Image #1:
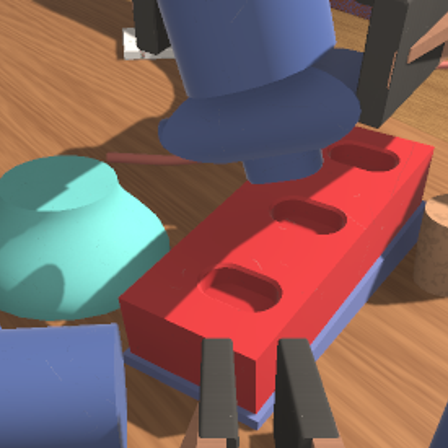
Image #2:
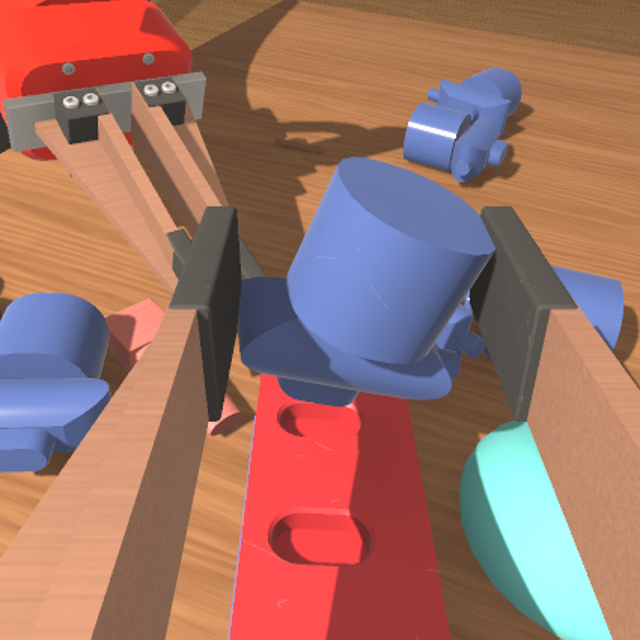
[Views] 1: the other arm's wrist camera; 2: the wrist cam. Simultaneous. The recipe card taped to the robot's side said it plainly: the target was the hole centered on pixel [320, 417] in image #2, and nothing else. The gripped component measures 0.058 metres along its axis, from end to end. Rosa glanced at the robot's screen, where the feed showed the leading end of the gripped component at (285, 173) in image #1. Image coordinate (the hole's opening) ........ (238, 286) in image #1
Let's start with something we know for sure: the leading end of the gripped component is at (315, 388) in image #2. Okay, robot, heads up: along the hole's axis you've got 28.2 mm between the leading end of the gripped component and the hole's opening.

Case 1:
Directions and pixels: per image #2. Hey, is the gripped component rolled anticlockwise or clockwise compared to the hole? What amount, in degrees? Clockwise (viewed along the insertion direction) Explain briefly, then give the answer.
Across its tip, its midline runs from (278, 381) to (350, 394)
Matched to the hole, that would run from (278, 376) to (351, 399)
So it's rolled about 11° anticlockwise
Answer: Anticlockwise, 11°

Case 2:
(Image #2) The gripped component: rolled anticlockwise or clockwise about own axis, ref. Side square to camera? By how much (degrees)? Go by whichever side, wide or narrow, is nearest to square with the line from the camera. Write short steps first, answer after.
Across its tip, its midline runs from (278, 381) to (350, 394)
Square to the camera, that would run from (280, 368) to (350, 408)
So it's rolled about 30° anticlockwise
Answer: Anticlockwise, 30°

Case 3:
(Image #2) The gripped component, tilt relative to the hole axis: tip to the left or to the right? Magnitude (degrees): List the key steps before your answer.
Tip at (315, 388)
50 mm back along its center line: (401, 232)
If it were straight, that would be at (330, 214)
The difference has a component of 72.6 px to the right
At about 4.5 px/mm, that's 72.6 / 4.5 = 16.1 mm
Its rear end leans asin(16.1 / 50) = 19° that way, so its tip points to the left
Answer: Left, 19°

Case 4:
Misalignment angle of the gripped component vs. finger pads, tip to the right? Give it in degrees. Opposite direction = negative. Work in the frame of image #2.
-23

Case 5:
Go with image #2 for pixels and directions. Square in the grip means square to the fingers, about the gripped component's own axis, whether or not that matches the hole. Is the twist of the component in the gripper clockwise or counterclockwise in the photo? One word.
counterclockwise

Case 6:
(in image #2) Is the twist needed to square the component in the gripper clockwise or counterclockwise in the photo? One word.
clockwise

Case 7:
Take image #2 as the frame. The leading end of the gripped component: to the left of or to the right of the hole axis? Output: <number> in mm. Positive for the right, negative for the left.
-2.3

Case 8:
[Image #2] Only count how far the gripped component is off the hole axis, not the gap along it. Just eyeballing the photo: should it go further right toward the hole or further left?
It should go further right.

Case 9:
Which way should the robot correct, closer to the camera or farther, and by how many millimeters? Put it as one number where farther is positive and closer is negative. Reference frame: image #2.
+19.3 mm

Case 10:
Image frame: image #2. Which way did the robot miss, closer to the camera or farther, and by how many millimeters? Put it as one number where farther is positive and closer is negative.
-19.3 mm
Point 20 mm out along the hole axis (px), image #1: (237, 230)
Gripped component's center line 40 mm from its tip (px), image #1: (245, 11)
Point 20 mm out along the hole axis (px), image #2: (325, 366)
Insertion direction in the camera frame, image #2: [-0.07, 0.87, 0.49]
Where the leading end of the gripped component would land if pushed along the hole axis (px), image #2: (308, 465)
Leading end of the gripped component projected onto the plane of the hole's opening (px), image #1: (281, 255)

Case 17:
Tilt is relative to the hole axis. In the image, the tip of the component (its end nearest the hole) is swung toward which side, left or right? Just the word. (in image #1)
right

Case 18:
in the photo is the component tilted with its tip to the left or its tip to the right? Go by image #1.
right

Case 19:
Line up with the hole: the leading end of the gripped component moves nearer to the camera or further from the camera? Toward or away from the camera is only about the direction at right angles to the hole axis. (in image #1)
Nearer

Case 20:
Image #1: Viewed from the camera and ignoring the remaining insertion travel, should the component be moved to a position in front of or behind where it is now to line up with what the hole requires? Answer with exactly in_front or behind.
in_front
